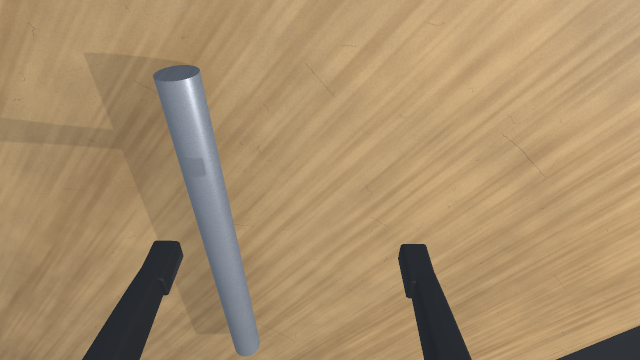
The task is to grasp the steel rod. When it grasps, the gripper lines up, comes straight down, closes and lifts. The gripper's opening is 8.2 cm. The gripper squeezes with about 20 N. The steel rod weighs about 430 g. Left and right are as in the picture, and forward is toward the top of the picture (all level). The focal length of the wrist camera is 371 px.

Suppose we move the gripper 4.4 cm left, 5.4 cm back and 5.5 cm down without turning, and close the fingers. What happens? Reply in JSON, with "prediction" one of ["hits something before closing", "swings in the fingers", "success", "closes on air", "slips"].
{"prediction": "success"}

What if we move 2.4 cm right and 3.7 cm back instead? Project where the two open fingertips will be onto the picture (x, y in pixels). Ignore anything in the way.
(256, 307) and (443, 309)

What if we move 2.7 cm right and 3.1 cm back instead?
(261, 298) and (453, 301)

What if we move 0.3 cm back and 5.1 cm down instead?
(214, 175) and (381, 178)

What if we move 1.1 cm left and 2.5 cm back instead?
(168, 289) and (364, 292)

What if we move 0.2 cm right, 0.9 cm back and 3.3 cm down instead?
(211, 210) and (388, 212)

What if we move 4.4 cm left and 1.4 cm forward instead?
(49, 221) and (279, 224)

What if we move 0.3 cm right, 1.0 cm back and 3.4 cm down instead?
(216, 209) and (391, 211)
